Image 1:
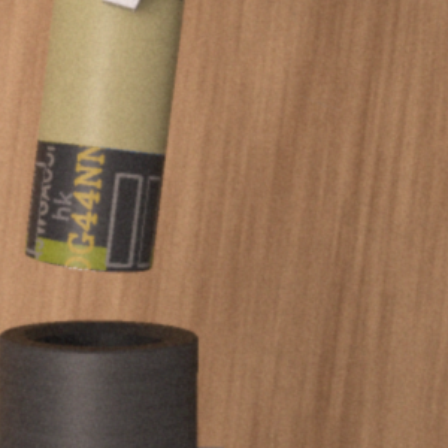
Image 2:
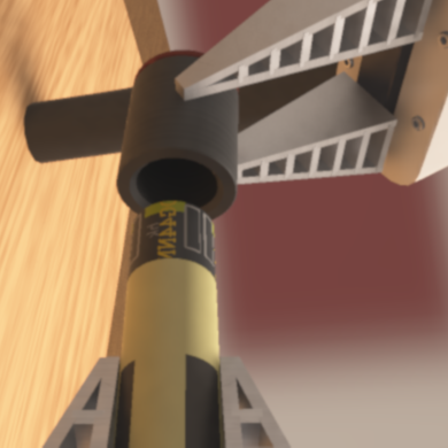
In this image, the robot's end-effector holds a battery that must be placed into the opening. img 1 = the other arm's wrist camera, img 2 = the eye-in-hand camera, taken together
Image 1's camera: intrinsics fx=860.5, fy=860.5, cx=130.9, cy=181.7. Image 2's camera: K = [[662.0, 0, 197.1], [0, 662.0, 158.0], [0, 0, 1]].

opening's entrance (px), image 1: (98, 333)
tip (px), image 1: (88, 261)
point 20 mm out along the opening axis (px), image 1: (100, 210)
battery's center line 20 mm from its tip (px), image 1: (102, 140)
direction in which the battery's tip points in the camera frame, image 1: [-0.12, 0.99, 0.04]
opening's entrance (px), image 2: (176, 190)
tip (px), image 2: (172, 229)
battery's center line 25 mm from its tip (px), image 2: (171, 309)
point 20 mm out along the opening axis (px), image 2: (170, 251)
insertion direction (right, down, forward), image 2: [0.05, -0.73, 0.68]
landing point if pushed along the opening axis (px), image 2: (176, 194)
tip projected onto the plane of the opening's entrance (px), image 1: (87, 333)
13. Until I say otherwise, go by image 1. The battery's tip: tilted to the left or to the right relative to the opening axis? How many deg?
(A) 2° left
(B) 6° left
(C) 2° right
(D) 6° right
B
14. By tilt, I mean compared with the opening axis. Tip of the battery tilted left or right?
Left
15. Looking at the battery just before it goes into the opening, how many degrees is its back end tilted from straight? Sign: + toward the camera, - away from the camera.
+4°
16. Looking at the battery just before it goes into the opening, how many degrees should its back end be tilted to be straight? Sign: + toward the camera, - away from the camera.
-4°
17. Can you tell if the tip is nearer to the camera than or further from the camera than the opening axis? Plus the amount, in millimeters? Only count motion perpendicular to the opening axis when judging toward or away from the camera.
0.2 mm further
